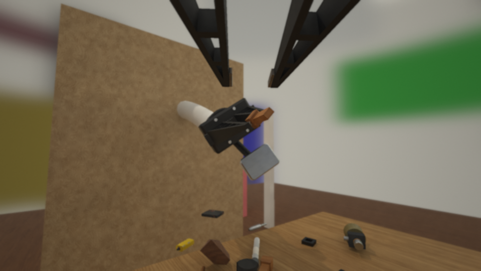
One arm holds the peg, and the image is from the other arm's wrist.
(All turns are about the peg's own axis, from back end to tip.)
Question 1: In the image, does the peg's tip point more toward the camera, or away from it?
Toward
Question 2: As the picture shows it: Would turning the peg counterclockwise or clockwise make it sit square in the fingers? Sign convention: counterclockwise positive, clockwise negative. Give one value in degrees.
-16
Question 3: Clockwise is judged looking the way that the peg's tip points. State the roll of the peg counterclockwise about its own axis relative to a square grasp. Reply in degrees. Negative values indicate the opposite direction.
-16
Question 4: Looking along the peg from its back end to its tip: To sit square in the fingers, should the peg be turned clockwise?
No
